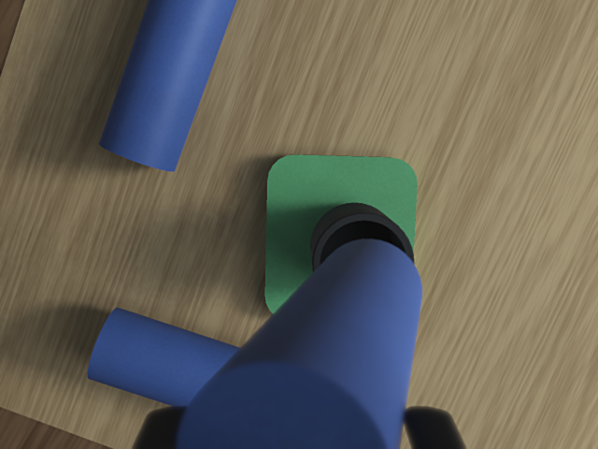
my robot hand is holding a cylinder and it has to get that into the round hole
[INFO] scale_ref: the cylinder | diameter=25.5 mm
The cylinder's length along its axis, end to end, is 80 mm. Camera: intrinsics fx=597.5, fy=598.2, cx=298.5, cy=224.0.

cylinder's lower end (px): (368, 290)
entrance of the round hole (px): (363, 263)
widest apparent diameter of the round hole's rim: 87 px
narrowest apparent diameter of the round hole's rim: 85 px
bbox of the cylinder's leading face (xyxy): [317, 239, 422, 341]
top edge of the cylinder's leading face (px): (369, 238)
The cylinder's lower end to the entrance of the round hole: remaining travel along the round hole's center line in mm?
Hard to tell from nearly end-on: probably 16 to 35 mm. A look from the side would settle it.
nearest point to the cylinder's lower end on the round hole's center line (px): (377, 289)
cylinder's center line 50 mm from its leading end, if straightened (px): (405, 367)
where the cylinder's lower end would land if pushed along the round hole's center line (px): (356, 264)
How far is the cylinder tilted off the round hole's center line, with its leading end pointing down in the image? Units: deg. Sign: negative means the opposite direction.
-1
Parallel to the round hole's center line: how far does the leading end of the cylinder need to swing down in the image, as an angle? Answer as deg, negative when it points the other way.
1
